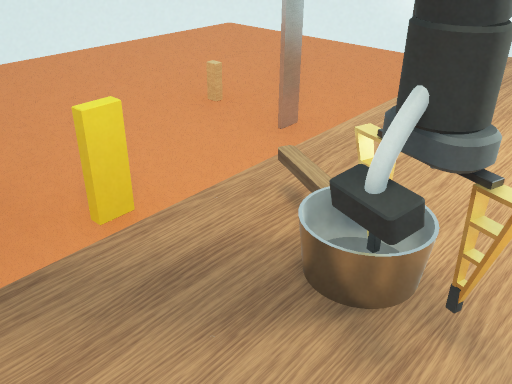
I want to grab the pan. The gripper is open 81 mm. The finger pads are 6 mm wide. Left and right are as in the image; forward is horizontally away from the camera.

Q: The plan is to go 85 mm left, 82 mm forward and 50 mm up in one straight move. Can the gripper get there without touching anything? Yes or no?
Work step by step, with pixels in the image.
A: Path of the gripper's tip: [409, 276] to [303, 178]
Height above the table: 33 mm to 83 mm
After 43 mm, a finger hits the pan at [409, 253].
Answer: No
